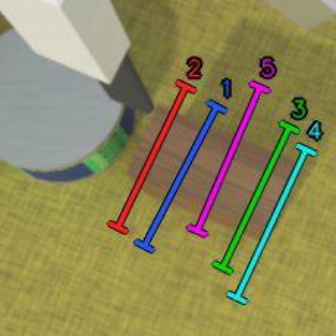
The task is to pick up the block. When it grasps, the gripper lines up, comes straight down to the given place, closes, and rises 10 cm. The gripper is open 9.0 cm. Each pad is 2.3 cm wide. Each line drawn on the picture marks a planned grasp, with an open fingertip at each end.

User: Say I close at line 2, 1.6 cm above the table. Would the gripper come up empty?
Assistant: No
